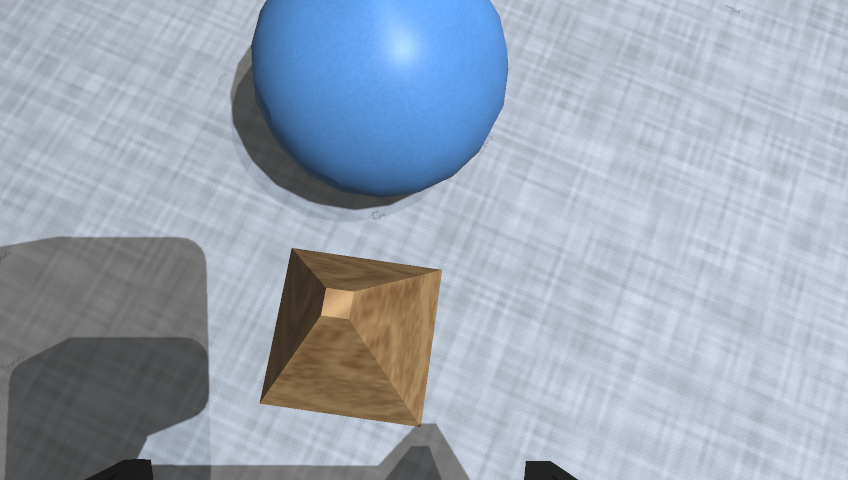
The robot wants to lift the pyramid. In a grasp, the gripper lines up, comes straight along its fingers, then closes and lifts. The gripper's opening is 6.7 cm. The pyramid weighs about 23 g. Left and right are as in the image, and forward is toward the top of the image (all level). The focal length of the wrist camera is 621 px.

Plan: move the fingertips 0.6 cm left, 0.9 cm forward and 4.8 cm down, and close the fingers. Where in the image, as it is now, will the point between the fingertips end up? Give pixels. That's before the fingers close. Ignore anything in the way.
(332, 417)

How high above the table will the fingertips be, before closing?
1.0 cm

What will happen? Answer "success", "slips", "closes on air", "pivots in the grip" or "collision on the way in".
closes on air

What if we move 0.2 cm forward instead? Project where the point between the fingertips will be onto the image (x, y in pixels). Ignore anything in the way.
(341, 458)

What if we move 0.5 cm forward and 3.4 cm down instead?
(353, 433)
